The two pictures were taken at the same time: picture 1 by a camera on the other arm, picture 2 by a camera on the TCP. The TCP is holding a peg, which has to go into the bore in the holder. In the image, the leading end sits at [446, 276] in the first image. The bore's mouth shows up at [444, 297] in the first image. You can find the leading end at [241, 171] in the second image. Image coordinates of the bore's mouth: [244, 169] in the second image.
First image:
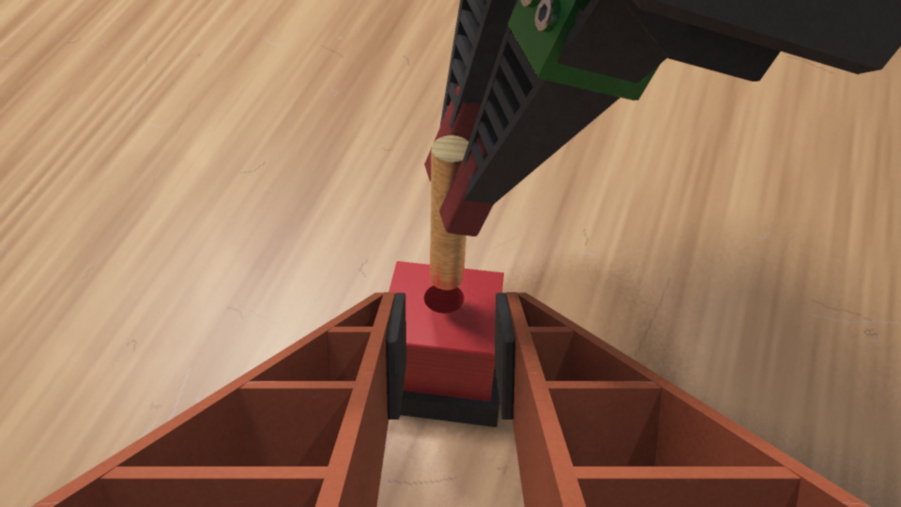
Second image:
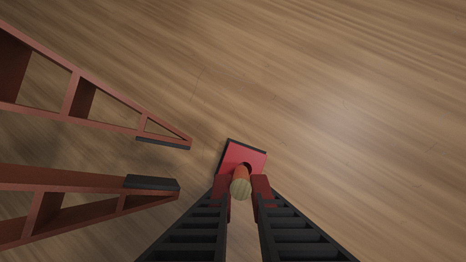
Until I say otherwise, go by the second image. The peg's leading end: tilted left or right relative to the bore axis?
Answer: Right
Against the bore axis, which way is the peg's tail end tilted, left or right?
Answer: Left
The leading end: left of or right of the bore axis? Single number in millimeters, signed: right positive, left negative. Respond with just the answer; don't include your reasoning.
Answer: -3
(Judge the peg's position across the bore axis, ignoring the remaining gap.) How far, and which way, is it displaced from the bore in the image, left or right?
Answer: 3 mm left
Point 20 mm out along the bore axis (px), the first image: [445, 242]
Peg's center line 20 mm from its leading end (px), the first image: [449, 219]
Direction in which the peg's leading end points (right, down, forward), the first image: [-0.03, 0.68, 0.73]
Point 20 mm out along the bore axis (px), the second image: [246, 174]
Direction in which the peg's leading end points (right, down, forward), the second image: [0.04, 0.06, 1.00]
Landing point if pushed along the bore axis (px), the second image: [240, 169]
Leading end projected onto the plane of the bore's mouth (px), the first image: [446, 305]
